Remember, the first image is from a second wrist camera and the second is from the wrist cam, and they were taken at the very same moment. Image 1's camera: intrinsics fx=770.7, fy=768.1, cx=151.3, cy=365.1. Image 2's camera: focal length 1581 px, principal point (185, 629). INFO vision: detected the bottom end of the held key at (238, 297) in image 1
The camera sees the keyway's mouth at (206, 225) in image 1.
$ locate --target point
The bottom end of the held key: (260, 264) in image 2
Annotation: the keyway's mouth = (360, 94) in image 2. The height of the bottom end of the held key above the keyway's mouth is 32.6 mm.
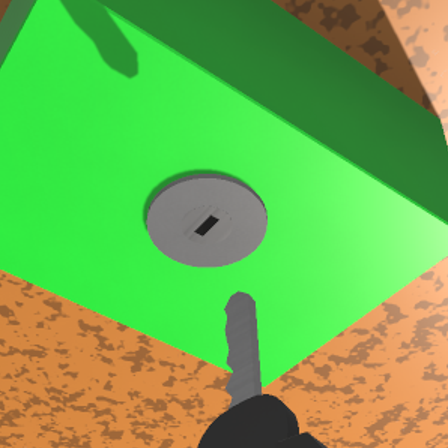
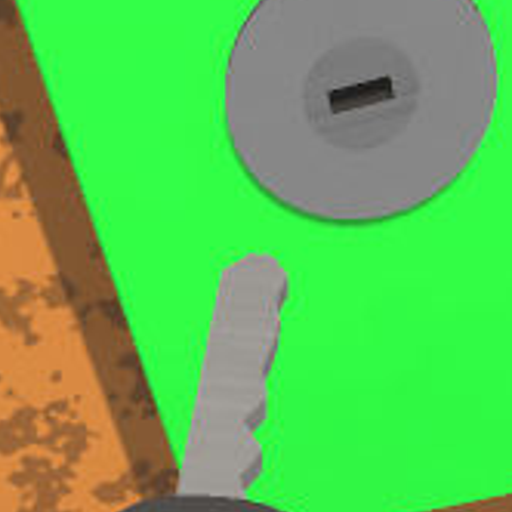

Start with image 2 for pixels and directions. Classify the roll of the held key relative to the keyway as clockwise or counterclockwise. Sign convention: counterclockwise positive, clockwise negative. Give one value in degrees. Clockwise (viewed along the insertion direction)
-15

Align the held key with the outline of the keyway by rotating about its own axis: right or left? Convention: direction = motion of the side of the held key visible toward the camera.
Left

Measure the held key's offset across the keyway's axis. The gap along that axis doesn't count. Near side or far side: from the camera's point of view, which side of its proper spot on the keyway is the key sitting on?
Far side

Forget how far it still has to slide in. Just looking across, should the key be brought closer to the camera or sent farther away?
closer

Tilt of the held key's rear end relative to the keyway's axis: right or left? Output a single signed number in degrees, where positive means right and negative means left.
-9

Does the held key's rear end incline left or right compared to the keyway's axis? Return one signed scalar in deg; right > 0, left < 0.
-9

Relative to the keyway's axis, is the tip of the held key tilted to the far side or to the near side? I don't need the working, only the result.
Near side

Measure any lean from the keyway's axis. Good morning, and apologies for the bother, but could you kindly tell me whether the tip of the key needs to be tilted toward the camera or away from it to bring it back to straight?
Away
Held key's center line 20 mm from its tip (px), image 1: (241, 359)
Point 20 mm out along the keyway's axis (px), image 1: (205, 284)
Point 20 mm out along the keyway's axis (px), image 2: (375, 177)
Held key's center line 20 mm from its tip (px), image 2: (236, 402)
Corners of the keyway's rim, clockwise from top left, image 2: (327, 91), (389, 75), (394, 98), (332, 114)
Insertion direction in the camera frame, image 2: [0.01, -0.67, 0.75]
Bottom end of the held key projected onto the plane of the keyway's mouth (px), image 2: (253, 120)
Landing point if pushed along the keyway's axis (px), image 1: (237, 195)

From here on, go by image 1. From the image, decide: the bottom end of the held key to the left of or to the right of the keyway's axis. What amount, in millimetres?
7.4 mm right

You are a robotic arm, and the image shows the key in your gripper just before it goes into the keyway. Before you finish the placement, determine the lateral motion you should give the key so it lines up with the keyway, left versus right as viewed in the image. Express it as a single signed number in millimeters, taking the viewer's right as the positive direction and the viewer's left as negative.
-7.4 mm

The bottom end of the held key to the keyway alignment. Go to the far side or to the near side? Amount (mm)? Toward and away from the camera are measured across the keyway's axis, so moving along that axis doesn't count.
9.7 mm to the far side

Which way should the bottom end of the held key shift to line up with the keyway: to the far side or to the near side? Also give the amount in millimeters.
9.7 mm to the far side
